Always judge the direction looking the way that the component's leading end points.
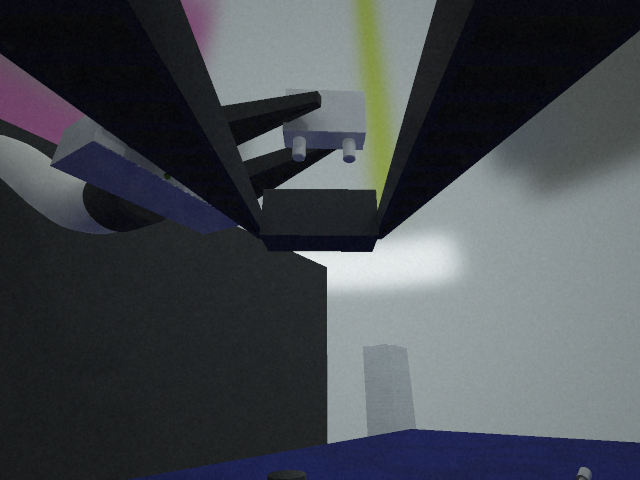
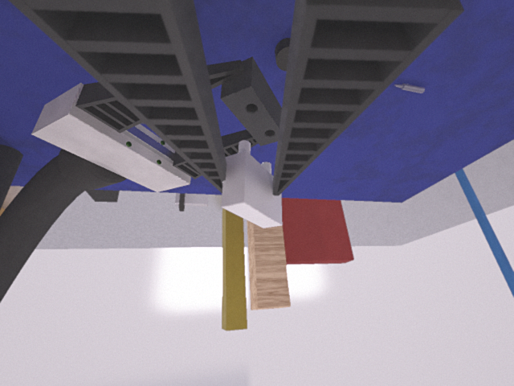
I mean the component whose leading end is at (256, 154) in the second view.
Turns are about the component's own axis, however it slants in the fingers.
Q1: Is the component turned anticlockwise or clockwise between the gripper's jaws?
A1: Anticlockwise
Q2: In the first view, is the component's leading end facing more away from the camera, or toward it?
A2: Toward
